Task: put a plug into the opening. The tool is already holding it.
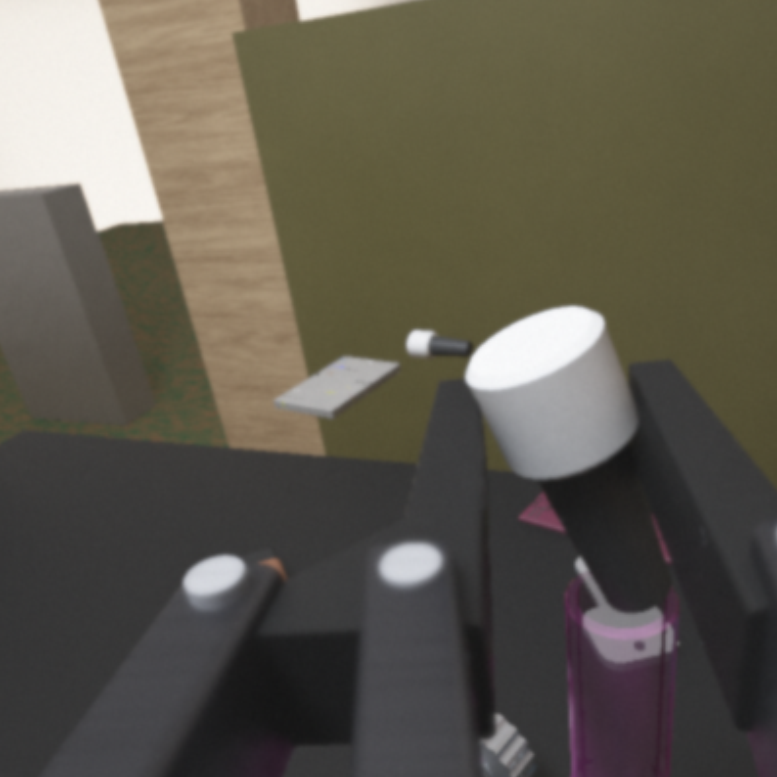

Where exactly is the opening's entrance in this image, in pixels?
[620, 597]

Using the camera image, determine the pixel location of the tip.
[637, 588]

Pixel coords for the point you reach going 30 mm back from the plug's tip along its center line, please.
[559, 408]

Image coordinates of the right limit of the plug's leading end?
[671, 582]

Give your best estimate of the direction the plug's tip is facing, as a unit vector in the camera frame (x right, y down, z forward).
[0.44, 0.80, 0.41]

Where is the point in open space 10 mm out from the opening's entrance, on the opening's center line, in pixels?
[621, 540]

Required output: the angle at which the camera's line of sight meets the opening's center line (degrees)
49°

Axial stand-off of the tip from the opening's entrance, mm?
3.1 mm

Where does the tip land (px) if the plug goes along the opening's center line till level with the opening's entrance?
[637, 605]

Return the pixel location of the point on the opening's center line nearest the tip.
[621, 580]

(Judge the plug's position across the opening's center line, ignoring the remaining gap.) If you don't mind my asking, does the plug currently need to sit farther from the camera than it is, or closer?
farther

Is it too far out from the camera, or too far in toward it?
Too far in toward the camera, 1.5 mm.

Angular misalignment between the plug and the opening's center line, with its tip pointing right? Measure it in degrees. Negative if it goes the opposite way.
18

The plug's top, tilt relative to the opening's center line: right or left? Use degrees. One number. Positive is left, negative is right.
18
